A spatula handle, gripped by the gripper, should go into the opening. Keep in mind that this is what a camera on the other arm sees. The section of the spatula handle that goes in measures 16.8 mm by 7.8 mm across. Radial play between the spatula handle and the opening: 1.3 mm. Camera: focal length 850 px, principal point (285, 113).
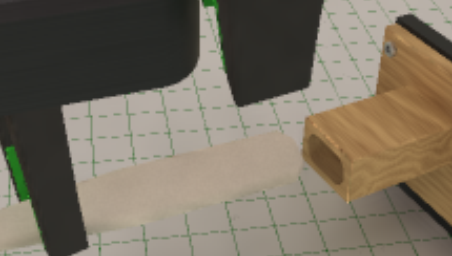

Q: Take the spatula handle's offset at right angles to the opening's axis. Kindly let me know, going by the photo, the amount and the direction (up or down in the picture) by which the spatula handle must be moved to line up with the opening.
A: Down, 4.4 mm
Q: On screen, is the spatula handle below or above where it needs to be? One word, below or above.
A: above
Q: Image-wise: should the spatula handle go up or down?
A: Down
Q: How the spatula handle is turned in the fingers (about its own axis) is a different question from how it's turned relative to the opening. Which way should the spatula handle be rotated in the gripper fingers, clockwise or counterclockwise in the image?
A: Counterclockwise
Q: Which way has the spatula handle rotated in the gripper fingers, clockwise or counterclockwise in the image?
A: Clockwise
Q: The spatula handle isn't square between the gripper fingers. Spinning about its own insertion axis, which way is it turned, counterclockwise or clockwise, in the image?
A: clockwise
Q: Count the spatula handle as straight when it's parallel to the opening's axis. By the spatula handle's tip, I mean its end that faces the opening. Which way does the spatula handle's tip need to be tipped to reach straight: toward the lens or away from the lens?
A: Away from the lens, by 3°.
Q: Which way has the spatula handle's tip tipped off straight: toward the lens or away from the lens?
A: Toward the lens, by 3°.
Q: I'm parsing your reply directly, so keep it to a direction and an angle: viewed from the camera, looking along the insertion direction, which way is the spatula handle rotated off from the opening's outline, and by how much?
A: clockwise 25°
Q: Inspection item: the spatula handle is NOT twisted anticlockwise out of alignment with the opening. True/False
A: True
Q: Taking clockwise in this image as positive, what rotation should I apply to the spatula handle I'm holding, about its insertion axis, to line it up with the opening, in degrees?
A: -25°
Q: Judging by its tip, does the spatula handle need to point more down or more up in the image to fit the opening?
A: up
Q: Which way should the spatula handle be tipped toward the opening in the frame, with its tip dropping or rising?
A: rising
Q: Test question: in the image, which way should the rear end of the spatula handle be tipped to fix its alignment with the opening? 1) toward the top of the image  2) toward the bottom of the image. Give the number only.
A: 2
